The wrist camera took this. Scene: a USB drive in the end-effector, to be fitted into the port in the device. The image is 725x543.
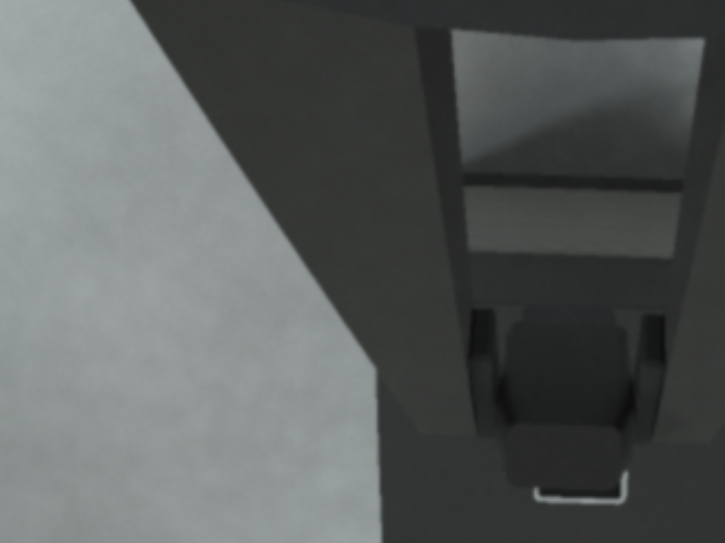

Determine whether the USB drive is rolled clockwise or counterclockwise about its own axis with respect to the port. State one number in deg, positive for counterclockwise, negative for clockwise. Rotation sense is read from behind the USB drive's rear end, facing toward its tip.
0.0
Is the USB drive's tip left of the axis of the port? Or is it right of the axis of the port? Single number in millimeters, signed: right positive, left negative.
-2.1
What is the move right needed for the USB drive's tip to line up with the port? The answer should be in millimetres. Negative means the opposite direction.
2.1
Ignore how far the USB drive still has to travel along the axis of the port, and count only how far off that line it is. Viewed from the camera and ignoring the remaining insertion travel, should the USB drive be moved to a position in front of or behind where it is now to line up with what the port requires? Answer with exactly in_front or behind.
behind
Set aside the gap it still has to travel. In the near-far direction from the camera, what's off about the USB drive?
It's too near the camera.
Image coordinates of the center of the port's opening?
[580, 483]
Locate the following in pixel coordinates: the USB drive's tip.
[568, 322]
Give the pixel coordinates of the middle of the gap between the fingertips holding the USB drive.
[564, 418]
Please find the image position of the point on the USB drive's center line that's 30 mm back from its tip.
[564, 418]
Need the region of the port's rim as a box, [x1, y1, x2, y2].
[538, 467, 622, 499]
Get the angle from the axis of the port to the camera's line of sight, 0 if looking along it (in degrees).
27.9°
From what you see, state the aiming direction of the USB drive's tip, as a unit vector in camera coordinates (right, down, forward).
[0.01, -0.38, 0.93]
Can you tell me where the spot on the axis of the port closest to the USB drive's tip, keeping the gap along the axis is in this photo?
[579, 520]
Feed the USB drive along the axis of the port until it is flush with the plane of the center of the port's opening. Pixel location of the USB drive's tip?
[569, 294]
